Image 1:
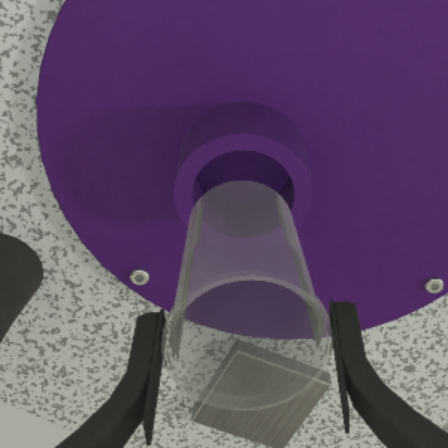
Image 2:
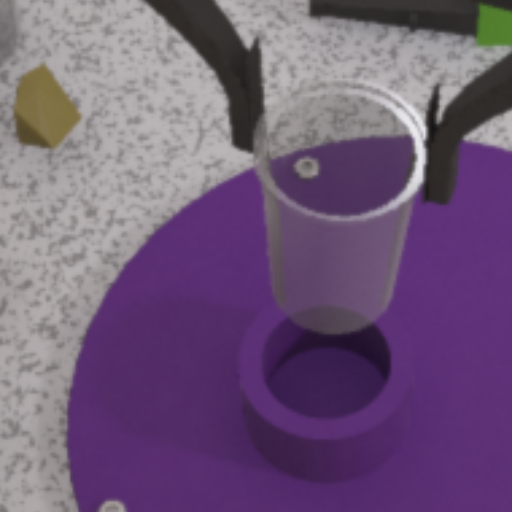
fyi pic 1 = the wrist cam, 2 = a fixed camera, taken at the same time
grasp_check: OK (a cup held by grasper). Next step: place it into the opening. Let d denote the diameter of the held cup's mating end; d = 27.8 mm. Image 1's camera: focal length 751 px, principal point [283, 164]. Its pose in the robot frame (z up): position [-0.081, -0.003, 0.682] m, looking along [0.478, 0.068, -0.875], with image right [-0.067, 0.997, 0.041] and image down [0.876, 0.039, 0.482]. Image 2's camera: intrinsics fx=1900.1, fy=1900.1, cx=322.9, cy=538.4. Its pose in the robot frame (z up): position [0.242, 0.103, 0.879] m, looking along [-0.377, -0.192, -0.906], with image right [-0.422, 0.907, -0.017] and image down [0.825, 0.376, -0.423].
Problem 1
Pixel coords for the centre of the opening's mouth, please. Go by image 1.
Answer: [243, 195]
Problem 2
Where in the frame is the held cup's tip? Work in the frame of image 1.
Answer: [241, 225]
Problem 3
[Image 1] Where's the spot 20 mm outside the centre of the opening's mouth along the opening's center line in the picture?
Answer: [243, 232]
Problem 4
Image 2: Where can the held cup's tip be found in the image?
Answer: [332, 282]
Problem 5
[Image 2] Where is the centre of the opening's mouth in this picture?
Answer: [326, 361]
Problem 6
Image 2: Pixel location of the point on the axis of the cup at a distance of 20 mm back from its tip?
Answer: [335, 230]
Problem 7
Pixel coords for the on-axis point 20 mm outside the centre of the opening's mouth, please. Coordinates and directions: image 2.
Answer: [324, 317]
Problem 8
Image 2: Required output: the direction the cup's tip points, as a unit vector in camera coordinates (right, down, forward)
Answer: [-0.03, 0.44, 0.90]
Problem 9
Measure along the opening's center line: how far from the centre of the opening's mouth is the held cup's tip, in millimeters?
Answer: 26 mm
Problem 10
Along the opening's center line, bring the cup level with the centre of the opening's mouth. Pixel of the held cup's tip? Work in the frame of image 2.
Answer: [333, 340]
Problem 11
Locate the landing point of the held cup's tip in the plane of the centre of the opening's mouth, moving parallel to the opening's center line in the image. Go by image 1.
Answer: [241, 178]
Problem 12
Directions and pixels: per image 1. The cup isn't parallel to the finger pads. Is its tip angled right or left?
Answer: left
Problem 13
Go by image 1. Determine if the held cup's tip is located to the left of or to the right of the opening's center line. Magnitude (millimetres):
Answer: 1 mm left
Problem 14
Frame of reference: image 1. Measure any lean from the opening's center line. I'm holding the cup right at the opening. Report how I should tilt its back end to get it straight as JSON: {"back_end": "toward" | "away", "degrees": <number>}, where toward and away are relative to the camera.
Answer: {"back_end": "away", "degrees": 2.2}
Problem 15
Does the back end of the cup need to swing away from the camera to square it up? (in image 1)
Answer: Yes
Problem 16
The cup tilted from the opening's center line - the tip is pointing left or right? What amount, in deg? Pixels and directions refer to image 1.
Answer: 2.2° left
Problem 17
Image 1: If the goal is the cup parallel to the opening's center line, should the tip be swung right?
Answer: yes
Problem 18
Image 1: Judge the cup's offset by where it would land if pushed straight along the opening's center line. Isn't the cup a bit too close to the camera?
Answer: Yes
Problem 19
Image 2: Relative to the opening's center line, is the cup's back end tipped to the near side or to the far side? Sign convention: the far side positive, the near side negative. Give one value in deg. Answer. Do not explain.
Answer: +1.1
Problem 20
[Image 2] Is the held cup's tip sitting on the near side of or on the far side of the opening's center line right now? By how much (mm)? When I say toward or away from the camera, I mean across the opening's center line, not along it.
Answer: 6 mm to the far side
